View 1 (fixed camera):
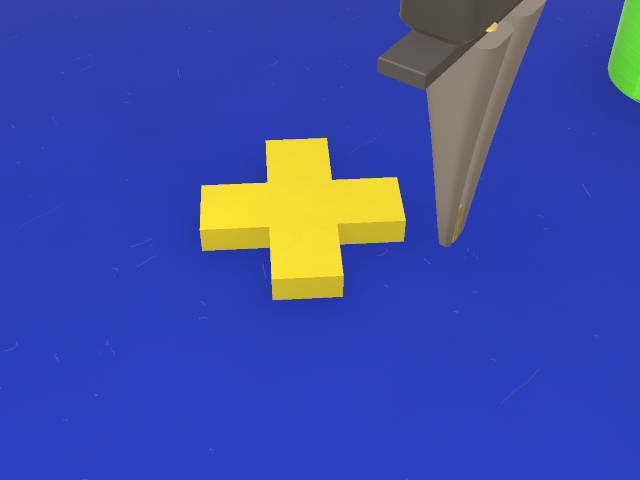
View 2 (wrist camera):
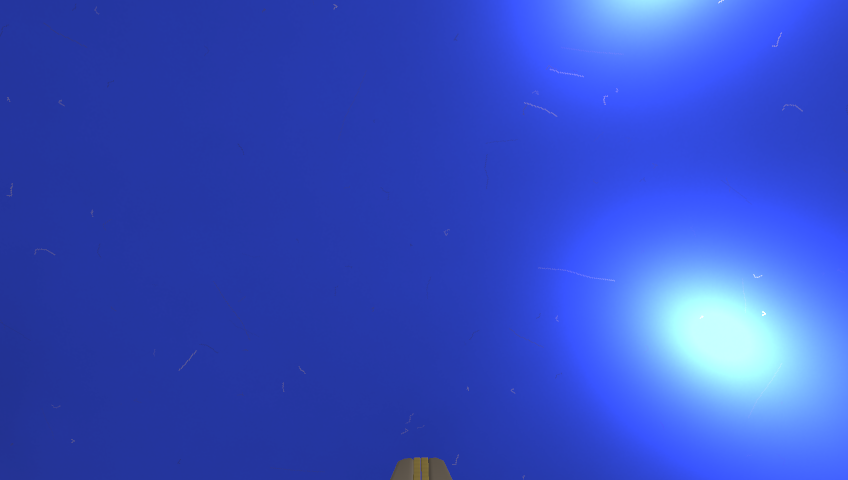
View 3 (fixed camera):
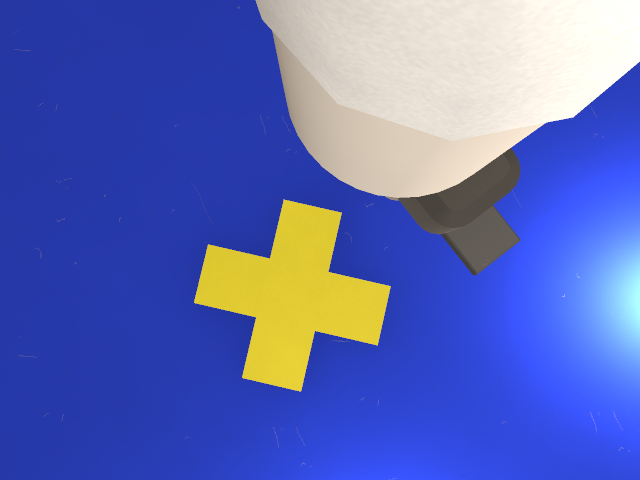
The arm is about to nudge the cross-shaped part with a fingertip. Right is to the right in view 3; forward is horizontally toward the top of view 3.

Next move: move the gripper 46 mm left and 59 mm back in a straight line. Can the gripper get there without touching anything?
No
